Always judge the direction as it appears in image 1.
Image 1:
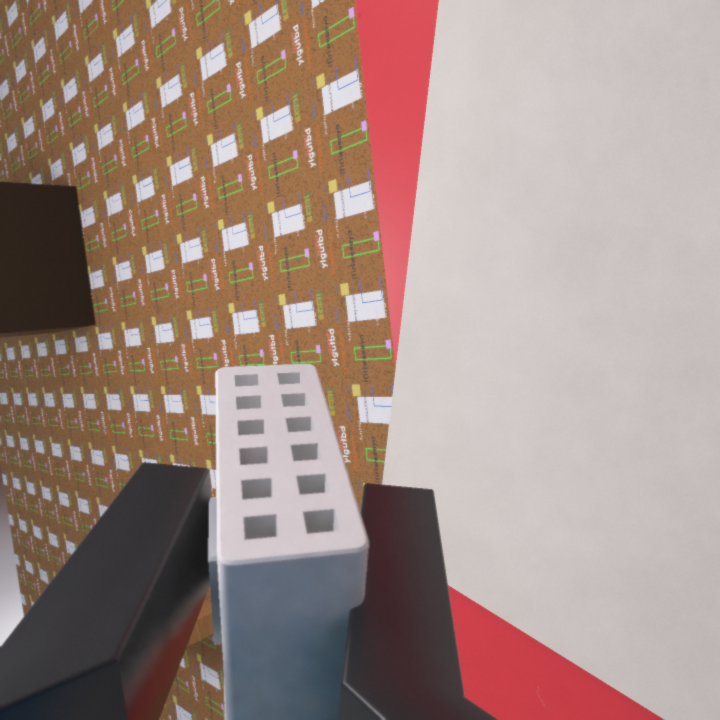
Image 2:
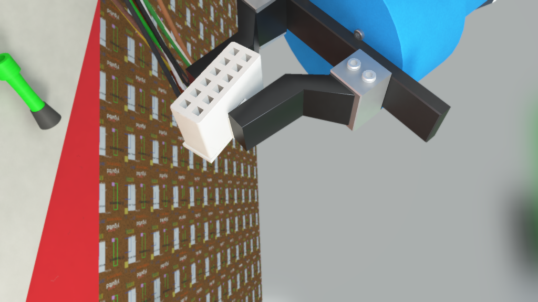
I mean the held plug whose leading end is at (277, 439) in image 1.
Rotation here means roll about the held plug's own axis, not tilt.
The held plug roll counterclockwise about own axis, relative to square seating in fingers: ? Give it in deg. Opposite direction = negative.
16
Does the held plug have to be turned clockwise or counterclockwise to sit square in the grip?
Clockwise
